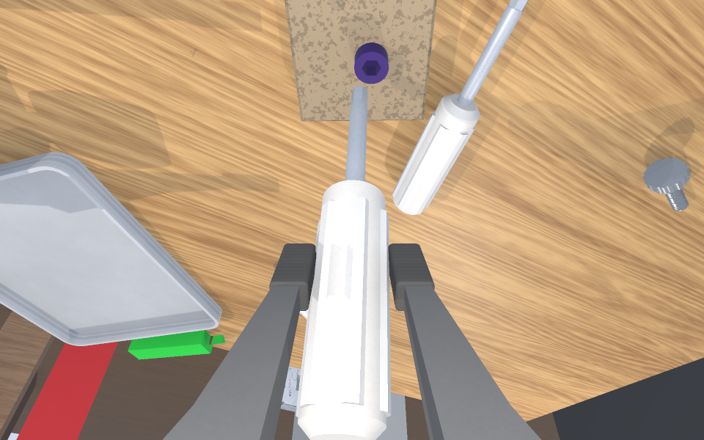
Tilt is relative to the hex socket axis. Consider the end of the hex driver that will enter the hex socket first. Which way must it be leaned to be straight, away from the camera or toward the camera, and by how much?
Away from the camera, 4°
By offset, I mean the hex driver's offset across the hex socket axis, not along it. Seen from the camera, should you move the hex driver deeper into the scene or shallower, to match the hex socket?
Shallower
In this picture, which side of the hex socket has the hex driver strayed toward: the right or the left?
It has strayed toward the left.
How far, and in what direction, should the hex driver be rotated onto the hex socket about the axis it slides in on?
9 degrees clockwise
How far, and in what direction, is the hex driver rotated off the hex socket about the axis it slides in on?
9 degrees counterclockwise
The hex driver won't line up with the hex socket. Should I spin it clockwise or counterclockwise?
Spin it 9° clockwise.
